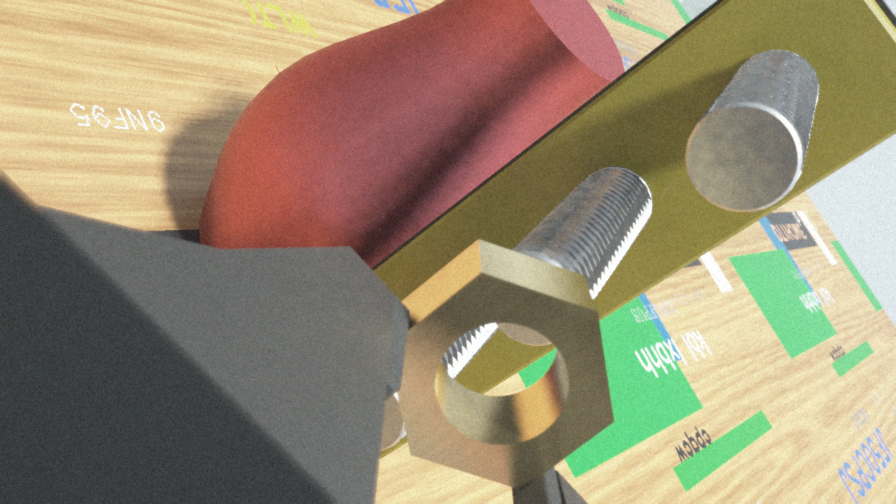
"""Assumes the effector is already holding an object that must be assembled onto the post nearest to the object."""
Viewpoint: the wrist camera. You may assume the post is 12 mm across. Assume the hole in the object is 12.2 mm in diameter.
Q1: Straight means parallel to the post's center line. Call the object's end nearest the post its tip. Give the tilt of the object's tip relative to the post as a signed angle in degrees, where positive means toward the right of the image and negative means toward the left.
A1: -22°
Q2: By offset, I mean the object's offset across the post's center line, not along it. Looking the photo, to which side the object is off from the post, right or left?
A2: Right
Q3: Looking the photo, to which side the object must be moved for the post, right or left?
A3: Left
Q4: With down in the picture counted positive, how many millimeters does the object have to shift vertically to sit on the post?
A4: 2 mm
